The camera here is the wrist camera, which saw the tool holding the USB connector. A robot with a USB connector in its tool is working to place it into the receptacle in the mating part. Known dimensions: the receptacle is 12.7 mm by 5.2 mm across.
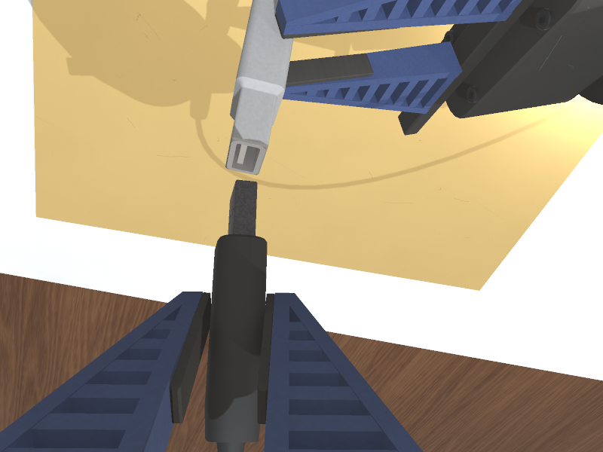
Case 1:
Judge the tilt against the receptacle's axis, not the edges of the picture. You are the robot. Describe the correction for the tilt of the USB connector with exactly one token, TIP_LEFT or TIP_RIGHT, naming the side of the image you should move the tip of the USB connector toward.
TIP_RIGHT
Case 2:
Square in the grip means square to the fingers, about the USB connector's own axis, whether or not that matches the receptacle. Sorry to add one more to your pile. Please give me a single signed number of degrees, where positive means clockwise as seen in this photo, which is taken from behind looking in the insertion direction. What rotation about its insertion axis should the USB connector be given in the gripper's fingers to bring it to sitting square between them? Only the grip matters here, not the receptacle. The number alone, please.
-11.7
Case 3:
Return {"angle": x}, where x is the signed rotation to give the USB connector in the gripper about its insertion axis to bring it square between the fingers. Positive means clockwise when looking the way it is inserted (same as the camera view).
{"angle": -11.7}
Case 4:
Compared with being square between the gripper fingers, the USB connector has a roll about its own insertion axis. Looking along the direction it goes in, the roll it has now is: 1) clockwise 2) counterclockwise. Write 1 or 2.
1
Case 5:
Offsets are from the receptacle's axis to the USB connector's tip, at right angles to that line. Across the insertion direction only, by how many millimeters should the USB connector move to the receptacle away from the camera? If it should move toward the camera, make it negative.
+3 mm
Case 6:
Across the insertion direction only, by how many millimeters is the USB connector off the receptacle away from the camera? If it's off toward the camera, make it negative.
-3 mm
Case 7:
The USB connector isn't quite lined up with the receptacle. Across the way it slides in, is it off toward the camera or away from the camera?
toward
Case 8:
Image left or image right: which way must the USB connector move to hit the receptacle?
Image left
